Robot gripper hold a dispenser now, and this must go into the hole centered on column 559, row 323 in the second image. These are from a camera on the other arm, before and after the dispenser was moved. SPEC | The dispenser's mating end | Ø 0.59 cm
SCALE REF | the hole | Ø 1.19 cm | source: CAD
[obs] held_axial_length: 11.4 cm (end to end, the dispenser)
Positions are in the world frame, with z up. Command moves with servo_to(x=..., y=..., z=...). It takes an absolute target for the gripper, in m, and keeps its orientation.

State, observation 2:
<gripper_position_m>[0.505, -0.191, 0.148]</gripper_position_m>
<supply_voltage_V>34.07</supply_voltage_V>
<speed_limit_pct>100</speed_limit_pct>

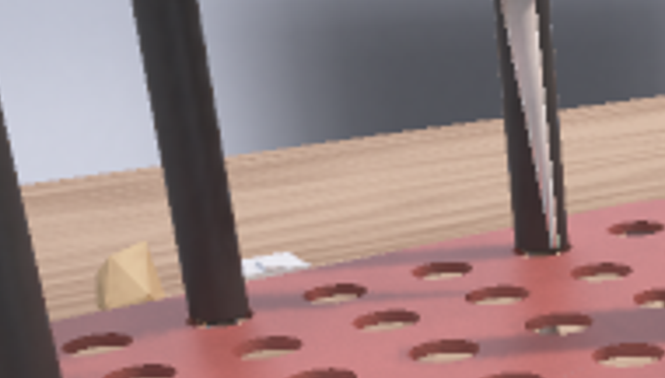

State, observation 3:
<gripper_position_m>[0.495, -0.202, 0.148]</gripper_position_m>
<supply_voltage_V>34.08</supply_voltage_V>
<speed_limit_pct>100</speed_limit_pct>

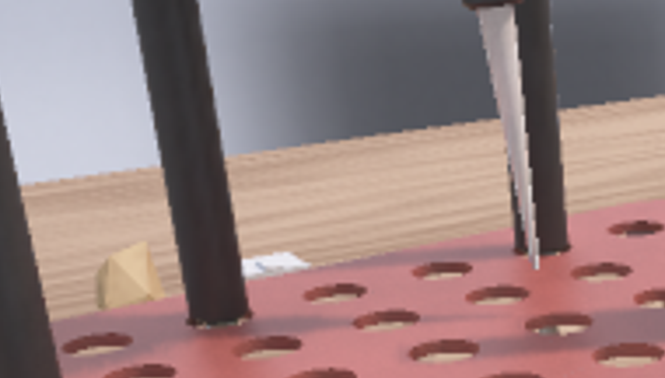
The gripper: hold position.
servo_to(x=0.495, y=-0.202, z=0.148)
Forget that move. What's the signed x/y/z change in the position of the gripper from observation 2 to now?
[-0.010, -0.011, 0.000]
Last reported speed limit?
100%
